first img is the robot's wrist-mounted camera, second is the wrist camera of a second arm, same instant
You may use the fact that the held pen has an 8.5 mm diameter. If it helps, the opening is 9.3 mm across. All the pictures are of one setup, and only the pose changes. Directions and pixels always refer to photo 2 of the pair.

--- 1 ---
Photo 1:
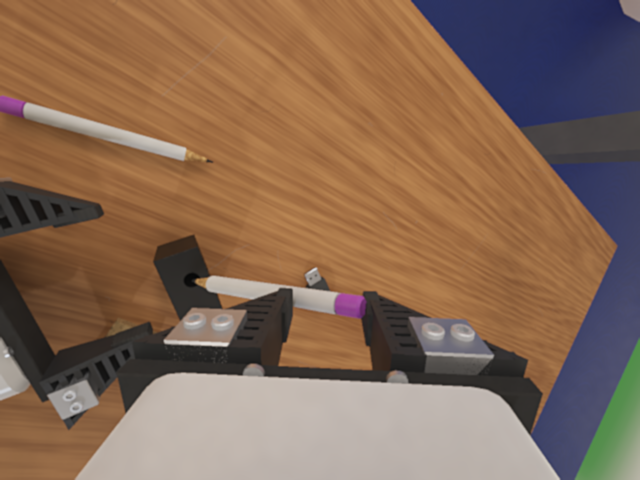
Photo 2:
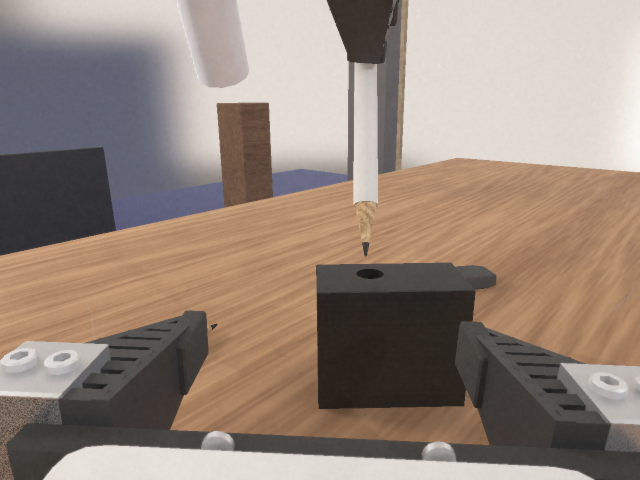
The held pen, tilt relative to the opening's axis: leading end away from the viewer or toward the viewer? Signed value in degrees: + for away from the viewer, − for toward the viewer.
-32.4

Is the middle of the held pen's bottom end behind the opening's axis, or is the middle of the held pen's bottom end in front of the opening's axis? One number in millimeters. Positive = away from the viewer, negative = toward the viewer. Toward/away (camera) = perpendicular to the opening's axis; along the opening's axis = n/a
+0.6
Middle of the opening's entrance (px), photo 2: (370, 273)
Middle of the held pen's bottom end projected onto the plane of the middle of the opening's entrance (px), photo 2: (365, 272)

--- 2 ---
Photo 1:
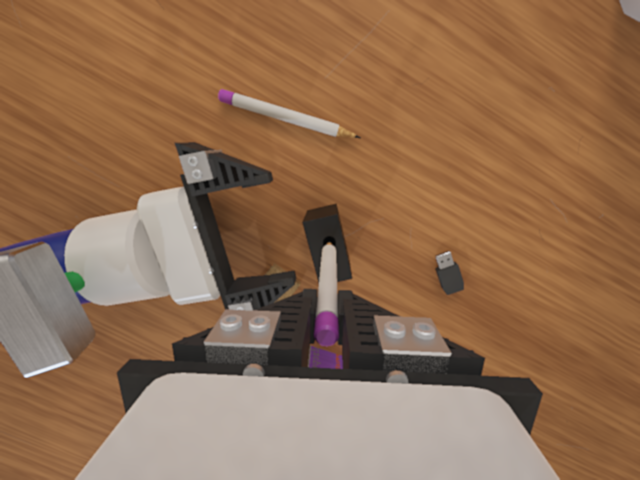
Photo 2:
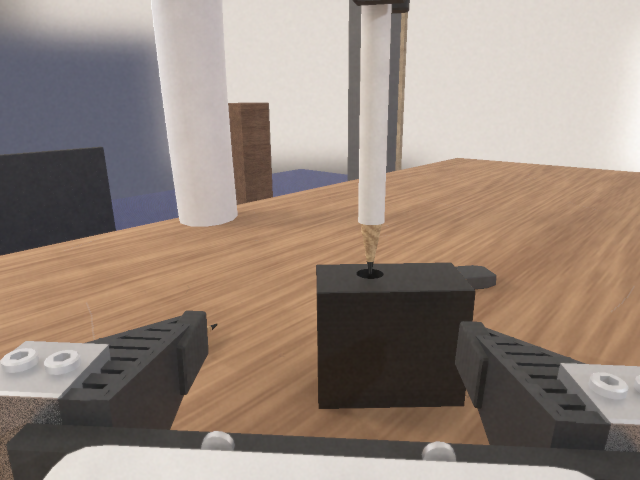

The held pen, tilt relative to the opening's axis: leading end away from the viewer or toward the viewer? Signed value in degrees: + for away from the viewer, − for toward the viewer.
0.0

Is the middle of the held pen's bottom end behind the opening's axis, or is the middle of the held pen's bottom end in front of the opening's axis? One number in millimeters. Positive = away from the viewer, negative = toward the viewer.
0.0
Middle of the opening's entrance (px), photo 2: (370, 273)
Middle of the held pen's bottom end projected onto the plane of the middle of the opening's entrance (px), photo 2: (370, 273)

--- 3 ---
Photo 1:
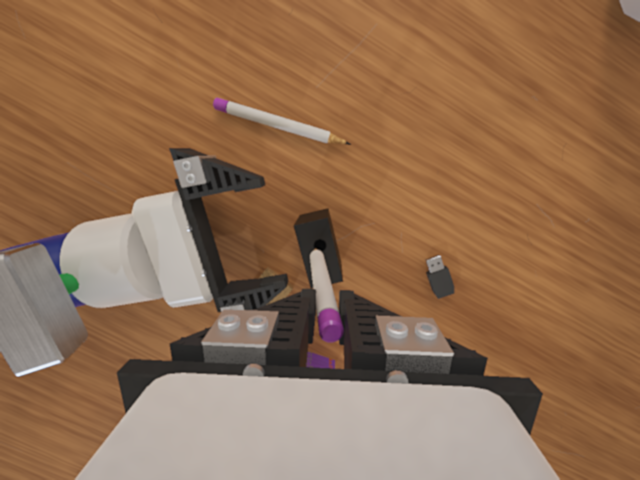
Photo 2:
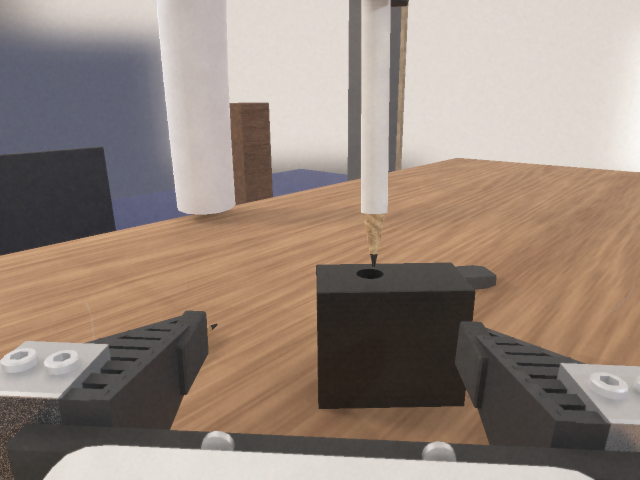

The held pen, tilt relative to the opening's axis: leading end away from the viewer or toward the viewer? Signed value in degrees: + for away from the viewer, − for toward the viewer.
-6.3

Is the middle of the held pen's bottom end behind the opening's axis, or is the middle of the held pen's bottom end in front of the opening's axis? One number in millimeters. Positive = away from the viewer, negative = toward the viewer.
-3.3
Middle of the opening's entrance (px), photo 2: (370, 273)
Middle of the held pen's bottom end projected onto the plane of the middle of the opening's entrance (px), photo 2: (373, 277)

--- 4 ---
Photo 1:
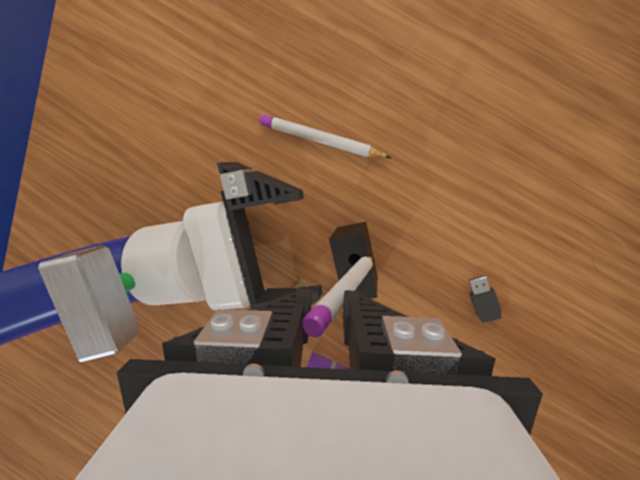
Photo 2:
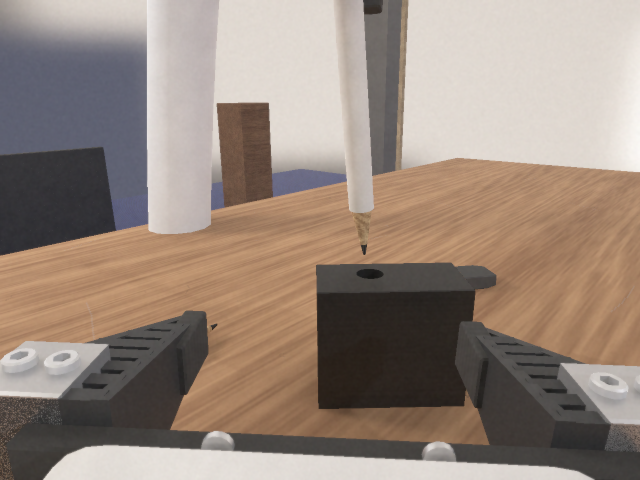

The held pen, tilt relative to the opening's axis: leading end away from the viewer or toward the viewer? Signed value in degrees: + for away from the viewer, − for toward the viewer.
+8.7

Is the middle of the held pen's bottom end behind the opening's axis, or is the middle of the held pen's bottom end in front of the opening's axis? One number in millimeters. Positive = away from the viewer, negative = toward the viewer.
+11.6
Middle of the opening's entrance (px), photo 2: (370, 273)
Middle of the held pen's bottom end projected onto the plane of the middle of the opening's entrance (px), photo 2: (364, 261)

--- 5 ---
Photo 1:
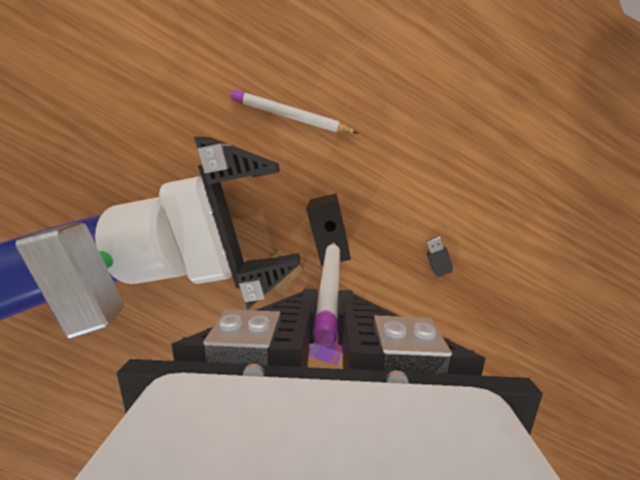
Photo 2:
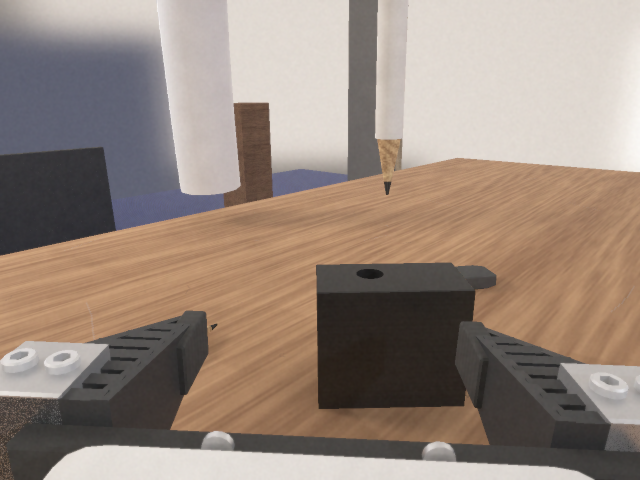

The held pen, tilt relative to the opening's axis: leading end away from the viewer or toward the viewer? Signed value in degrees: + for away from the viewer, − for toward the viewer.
+1.9

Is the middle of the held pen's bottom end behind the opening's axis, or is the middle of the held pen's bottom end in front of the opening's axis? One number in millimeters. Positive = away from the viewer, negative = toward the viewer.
+2.2
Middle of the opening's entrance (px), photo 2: (370, 273)
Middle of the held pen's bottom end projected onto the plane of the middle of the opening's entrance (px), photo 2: (384, 271)
